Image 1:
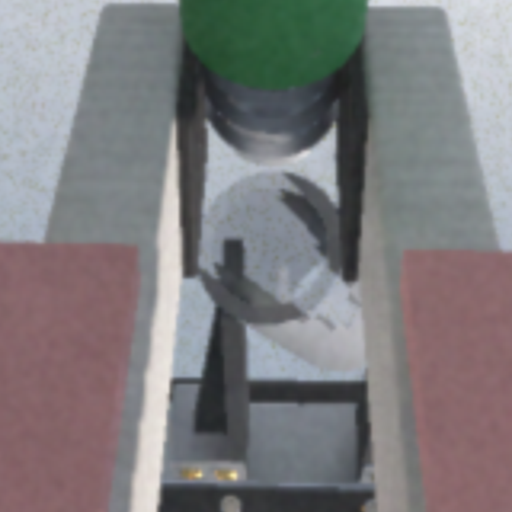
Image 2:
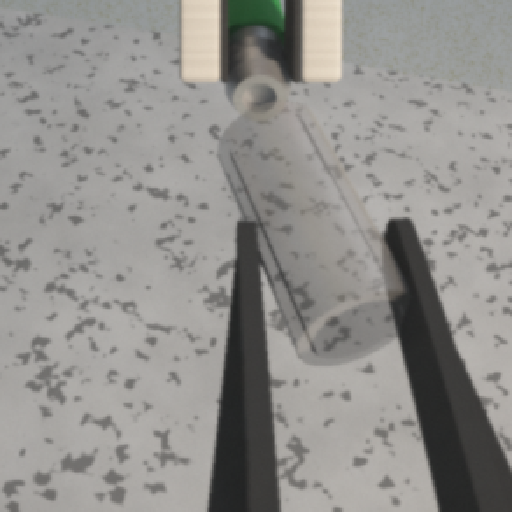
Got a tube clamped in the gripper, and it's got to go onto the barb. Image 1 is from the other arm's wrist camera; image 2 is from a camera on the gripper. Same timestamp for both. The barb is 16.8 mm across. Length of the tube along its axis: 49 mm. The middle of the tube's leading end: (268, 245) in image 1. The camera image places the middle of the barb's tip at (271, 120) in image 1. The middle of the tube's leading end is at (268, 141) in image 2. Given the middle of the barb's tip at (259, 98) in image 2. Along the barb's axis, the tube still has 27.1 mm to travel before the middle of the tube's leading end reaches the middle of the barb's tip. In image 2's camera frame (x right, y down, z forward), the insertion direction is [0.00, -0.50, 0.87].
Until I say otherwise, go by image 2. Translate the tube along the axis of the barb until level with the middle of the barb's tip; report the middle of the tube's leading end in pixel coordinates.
(259, 79)
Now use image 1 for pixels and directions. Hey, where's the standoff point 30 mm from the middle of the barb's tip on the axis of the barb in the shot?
(270, 218)
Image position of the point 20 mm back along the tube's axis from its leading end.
(301, 274)
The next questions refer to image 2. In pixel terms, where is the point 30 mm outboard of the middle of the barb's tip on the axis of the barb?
(268, 170)
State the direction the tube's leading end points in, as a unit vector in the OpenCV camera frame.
[-0.26, -0.62, 0.74]
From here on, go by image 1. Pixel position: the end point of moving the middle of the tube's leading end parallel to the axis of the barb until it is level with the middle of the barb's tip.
(269, 159)
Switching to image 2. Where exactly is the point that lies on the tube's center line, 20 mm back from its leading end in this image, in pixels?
(300, 209)
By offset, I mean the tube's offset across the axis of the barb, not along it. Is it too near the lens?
Yes
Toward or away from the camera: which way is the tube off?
Toward the camera
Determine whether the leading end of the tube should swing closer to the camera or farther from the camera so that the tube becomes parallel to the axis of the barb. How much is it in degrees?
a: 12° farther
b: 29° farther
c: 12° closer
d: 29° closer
a
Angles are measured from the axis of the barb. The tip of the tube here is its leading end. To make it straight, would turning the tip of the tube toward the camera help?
No
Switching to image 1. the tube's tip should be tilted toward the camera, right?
no
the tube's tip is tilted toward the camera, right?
yes
